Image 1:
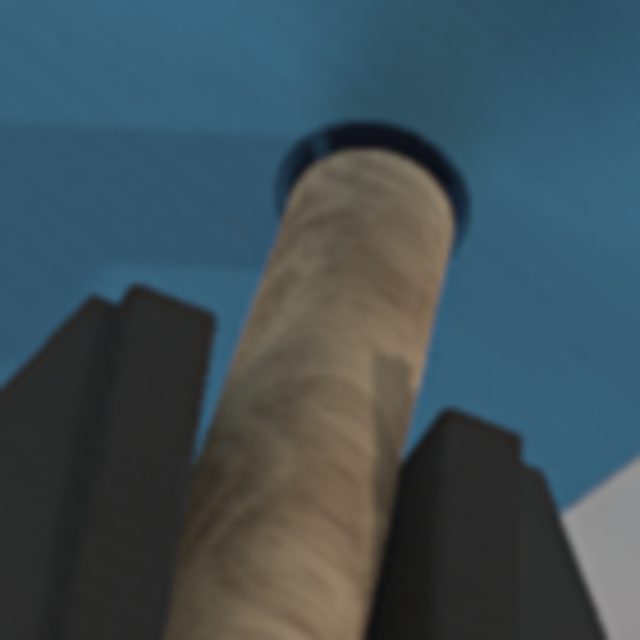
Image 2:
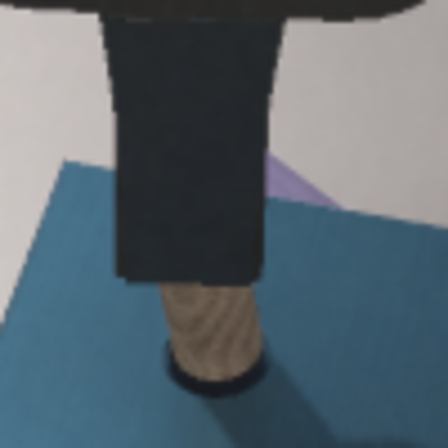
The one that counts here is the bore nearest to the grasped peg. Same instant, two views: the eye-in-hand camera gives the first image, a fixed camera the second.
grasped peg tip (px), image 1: [369, 223]
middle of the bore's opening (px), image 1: [372, 203]
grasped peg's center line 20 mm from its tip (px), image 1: [327, 369]
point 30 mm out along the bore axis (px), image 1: [298, 462]
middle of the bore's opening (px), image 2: [217, 356]
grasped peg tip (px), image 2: [218, 344]
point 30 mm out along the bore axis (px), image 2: [208, 212]
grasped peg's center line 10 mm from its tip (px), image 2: [208, 299]
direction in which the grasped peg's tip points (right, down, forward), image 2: [0.03, 0.57, 0.82]
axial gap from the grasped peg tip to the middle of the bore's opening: 0.0022 m
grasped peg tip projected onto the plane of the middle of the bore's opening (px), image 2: [218, 354]
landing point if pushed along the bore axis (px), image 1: [374, 207]
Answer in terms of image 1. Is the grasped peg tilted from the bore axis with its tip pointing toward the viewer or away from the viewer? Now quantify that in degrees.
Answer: away, 5.2°
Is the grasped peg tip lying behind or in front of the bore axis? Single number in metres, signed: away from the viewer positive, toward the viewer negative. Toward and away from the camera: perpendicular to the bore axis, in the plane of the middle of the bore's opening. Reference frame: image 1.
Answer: 0.0003
